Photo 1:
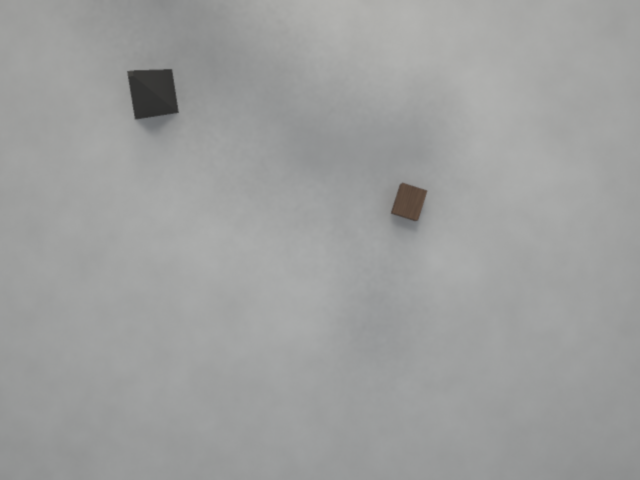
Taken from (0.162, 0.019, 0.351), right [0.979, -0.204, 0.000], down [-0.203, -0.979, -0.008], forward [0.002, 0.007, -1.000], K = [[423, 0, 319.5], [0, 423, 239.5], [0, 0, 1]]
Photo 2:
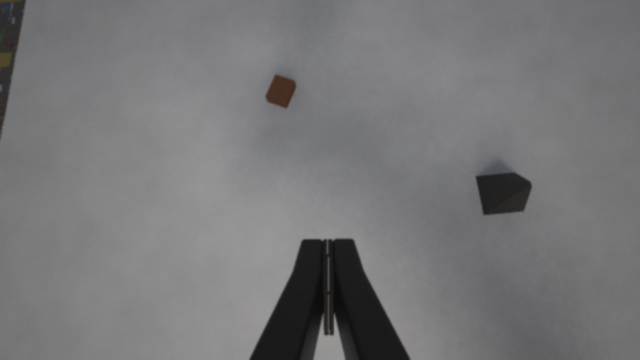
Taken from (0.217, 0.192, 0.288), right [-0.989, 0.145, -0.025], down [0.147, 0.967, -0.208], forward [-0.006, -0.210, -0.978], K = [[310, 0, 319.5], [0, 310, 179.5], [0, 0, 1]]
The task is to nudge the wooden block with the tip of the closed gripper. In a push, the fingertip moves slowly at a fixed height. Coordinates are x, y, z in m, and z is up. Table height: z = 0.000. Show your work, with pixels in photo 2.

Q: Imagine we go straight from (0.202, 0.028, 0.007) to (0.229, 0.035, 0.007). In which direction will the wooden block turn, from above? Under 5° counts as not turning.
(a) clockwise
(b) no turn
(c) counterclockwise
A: Center of mass: (281, 91)
Path: (317, 77) to (291, 87)
The line of the push goes through the center of mass.
The fingertip meets that side 35° from head-on, so it slides along it, and the force ends up right of the center of mass.
That turns it counterclockwise.
Answer: c
